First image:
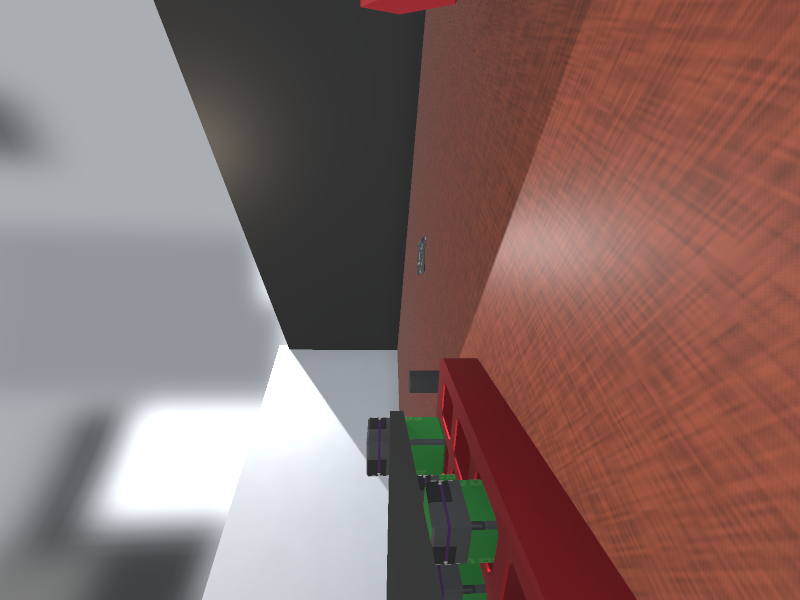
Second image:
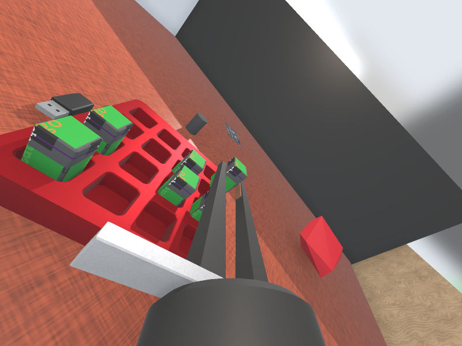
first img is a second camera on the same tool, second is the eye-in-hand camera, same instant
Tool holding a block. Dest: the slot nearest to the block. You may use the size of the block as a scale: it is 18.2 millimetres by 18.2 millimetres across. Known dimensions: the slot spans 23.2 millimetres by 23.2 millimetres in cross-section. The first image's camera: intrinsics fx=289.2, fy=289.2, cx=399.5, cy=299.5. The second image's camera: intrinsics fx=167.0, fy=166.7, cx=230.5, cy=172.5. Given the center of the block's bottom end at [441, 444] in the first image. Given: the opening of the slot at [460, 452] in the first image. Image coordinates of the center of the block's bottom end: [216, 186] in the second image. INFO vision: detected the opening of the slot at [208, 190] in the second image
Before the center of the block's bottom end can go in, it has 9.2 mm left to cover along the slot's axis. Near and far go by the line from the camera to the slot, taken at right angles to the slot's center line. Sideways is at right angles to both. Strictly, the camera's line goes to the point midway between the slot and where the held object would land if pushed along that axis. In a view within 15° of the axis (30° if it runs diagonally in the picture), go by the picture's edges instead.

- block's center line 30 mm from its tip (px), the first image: [378, 445]
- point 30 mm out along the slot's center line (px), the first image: [397, 453]
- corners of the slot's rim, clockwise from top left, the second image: [201, 177], [217, 190], [214, 204], [197, 190]
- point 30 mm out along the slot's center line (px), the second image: [228, 174]
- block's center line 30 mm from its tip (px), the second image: [237, 169]
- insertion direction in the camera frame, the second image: [-0.72, 0.58, 0.38]
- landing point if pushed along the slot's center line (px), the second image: [210, 191]
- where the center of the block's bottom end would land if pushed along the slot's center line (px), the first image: [460, 444]
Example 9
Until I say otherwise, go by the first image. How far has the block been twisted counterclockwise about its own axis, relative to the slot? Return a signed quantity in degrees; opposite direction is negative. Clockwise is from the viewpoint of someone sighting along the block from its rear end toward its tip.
3
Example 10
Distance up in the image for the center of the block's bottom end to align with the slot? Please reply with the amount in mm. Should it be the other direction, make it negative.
-3.5
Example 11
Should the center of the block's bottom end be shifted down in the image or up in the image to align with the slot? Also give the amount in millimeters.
down, 3.5 mm
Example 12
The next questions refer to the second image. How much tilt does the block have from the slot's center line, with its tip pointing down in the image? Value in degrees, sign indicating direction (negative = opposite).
0
